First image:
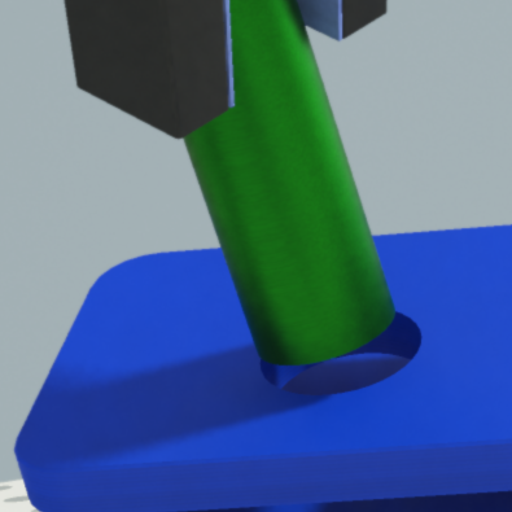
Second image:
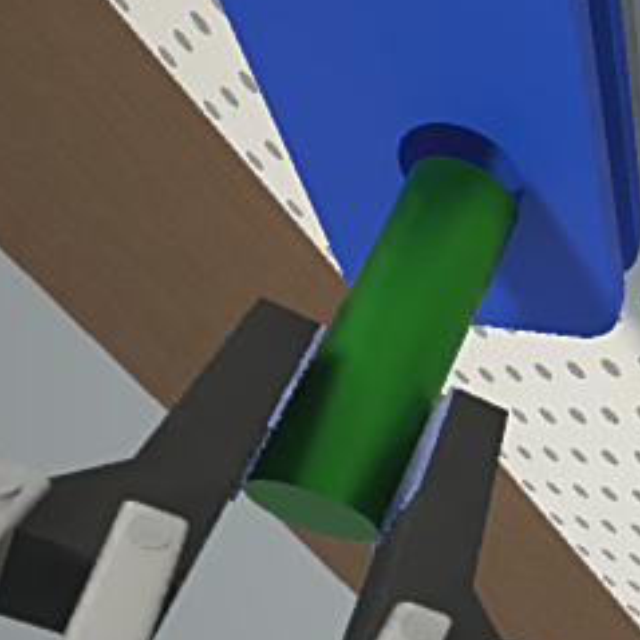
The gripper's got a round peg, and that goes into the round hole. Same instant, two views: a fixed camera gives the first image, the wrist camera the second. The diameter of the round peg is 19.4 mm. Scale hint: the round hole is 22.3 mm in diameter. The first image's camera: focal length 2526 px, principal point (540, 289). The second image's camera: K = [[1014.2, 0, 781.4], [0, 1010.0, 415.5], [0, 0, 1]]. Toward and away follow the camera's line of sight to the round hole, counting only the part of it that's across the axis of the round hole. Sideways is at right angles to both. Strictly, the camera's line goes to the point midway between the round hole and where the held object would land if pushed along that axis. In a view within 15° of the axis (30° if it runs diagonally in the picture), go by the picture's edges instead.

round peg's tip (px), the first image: (326, 329)
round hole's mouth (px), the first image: (340, 349)
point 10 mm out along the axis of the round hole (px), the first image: (327, 286)
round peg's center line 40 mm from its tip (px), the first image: (235, 56)
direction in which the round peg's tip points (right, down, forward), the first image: [0.26, 0.88, 0.40]
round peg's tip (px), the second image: (465, 196)
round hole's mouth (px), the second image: (461, 174)
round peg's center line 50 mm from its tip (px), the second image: (345, 442)
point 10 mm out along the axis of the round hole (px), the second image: (442, 212)
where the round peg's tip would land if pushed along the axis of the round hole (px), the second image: (473, 179)
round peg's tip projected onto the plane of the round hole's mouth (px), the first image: (332, 358)
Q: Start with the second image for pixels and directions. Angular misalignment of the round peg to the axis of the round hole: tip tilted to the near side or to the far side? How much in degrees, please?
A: near side, 8°
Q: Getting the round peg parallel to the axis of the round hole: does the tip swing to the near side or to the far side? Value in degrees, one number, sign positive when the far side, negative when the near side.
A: 8
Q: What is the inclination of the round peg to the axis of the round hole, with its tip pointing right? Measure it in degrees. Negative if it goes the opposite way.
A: 0
